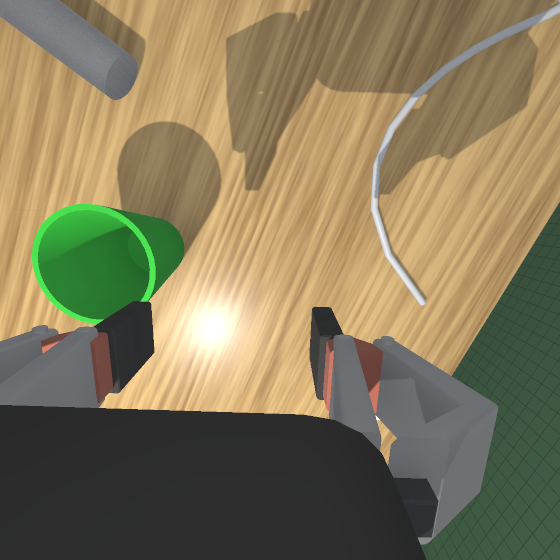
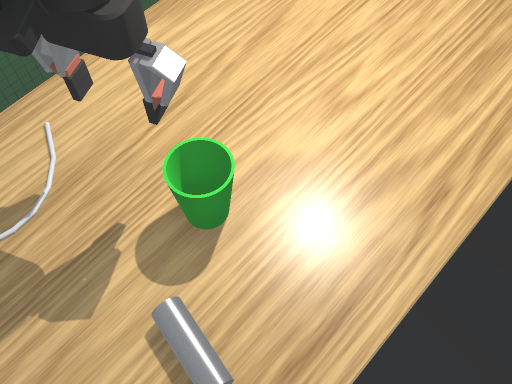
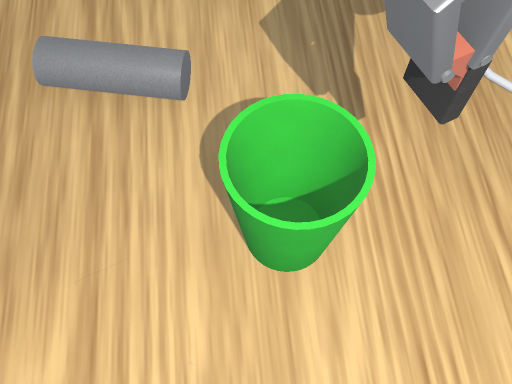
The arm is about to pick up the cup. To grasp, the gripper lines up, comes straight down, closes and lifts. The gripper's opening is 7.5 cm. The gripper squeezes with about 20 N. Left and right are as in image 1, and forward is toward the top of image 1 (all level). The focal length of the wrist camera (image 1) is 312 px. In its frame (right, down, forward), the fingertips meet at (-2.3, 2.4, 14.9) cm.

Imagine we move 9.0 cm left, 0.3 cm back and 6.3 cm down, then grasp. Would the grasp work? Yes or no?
Yes

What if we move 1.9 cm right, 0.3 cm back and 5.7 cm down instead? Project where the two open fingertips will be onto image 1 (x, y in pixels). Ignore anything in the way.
(217, 299) and (331, 303)

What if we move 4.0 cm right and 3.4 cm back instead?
(239, 391) and (389, 396)

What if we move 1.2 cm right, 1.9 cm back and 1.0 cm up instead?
(174, 376) and (338, 381)

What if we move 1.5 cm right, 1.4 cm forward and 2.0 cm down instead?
(195, 289) and (336, 294)
